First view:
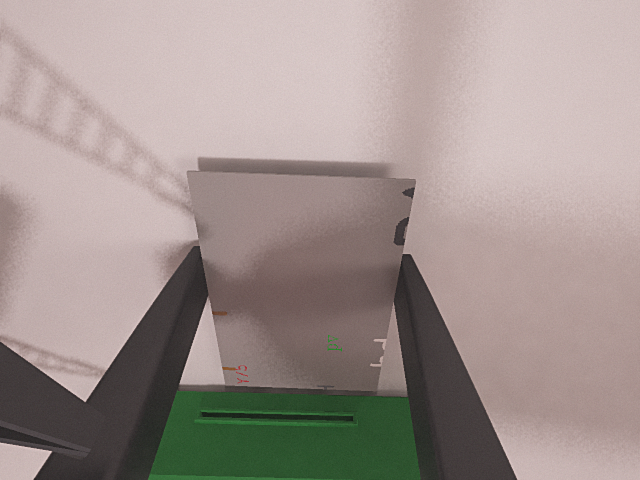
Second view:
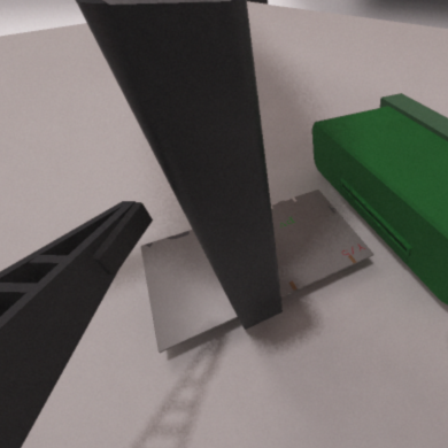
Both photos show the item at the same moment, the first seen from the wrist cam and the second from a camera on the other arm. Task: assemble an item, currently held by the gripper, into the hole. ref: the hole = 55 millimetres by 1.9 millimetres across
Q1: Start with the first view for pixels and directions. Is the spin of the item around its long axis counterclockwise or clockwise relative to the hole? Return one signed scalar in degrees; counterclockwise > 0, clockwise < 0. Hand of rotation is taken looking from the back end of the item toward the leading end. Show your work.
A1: Across its leading end, its midline runs from [229, 384] to [372, 390]
Matched to the hole, that would run from [229, 385] to [372, 389]
So it's rolled about 1° clockwise
=> -1
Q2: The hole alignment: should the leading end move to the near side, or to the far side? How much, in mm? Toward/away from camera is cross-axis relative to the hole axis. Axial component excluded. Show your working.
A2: The first view: leading end at [301, 387], hole at [276, 415]
The second view: leading end at [343, 218], hole at [369, 213]
Let g be the gap along the axis, d the offset away from the first view's camera, and s the offset to the right in the first view
s ≈ 8.9 mm
In the first view it looks 8.4 mm out along the axis: 0.5 g + 0.86 d - 0.05 s = 8.4
In the second view it looks 13.1 mm out along the axis: 0.88 g + 0.31 d + 0.35 s = 13.1
Solving: g = 9.7 mm, d = 4.6 mm
=> 4.6 mm to the near side
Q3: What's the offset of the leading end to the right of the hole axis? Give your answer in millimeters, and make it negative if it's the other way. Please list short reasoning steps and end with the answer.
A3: Leading end at [301, 387], hole at [276, 415]
Gap along the axis ≈ 9.6 mm
Pushed straight in, it lands at [301, 402]
Its miss has a component of 24.5 px right
Scale that way ≈ 2.74 px/mm
Offset = 24.5 / 2.74 = 8.9 mm
=> 8.9
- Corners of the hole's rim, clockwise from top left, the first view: [202, 411], [351, 415], [351, 420], [201, 416]
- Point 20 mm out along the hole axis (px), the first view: [274, 383]
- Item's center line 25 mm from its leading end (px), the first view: [301, 342]
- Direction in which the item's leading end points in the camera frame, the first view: [-0.03, 0.79, 0.61]
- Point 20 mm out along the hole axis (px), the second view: [333, 228]
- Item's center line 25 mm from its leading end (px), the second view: [297, 236]
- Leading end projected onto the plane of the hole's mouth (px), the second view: [359, 212]
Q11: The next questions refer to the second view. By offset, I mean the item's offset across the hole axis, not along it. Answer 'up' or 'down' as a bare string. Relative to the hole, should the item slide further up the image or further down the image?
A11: down
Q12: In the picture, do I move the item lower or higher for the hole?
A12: Move it lower in the picture.
